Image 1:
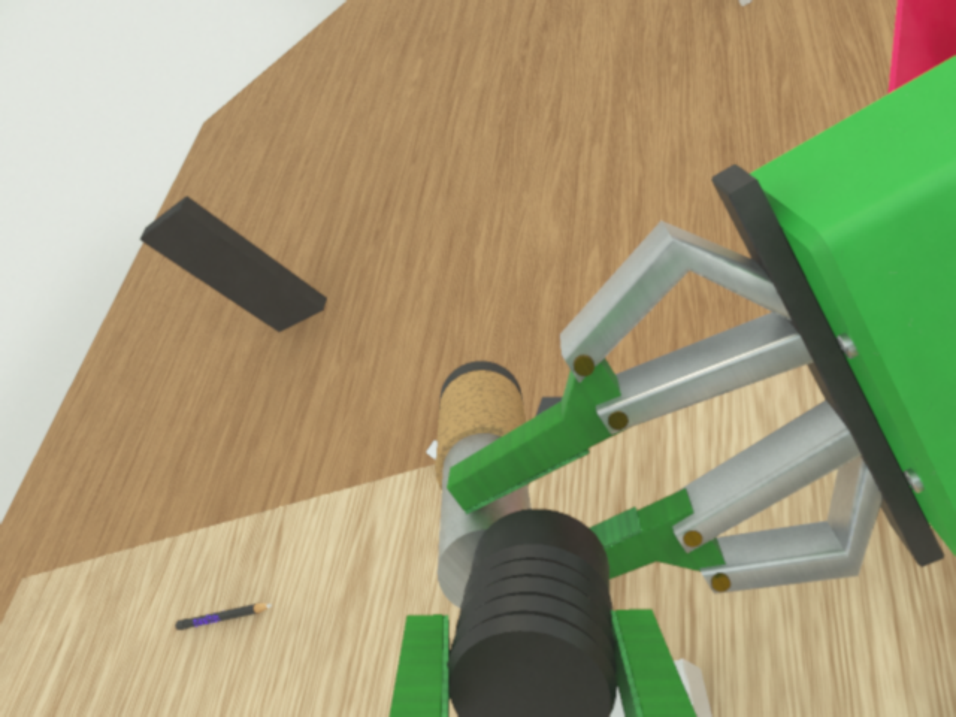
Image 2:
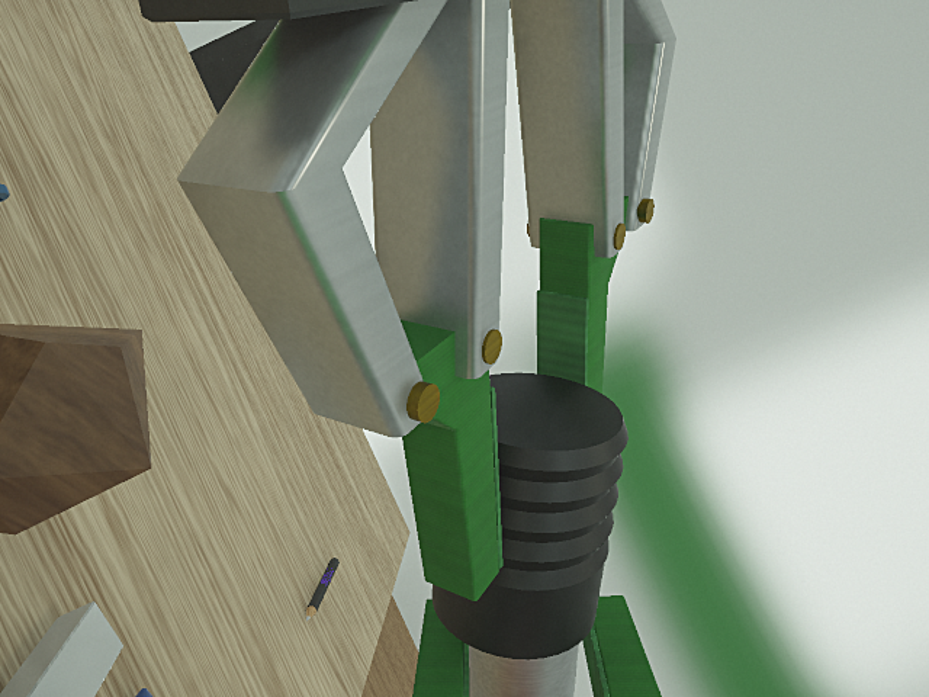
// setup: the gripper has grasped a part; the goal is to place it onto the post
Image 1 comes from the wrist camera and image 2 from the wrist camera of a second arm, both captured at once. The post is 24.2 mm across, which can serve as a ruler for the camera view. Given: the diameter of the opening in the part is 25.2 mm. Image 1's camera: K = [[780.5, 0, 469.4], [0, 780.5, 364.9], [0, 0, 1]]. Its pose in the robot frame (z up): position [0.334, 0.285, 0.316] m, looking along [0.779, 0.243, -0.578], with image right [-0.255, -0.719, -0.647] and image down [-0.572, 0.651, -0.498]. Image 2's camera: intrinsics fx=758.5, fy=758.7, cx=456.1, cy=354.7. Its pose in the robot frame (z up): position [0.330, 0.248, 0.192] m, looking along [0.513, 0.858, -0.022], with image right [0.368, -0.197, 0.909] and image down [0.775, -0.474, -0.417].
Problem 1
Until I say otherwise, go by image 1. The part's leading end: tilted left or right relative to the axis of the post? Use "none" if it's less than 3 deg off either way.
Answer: Right

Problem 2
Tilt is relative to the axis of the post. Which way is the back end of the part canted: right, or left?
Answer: It's canted left.

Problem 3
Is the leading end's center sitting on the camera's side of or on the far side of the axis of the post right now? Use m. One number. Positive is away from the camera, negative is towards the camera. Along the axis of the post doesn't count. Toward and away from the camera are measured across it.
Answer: -0.0023

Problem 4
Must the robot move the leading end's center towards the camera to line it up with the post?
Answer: No

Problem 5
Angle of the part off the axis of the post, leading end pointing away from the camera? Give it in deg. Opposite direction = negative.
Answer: 1.1
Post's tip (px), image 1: (488,573)
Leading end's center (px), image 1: (540,566)
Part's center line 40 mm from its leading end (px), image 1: (529,695)
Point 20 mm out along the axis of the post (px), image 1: (491,631)
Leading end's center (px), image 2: (513,599)
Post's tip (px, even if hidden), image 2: (525,562)
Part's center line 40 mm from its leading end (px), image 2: (535,410)
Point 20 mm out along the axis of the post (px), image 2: (529,485)
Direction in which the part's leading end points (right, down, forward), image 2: [-0.07, 0.92, 0.38]
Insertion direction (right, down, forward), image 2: [0.01, 0.87, 0.49]
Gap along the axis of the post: 0.0023 m
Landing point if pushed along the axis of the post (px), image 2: (513,607)
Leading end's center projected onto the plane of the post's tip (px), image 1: (539,560)
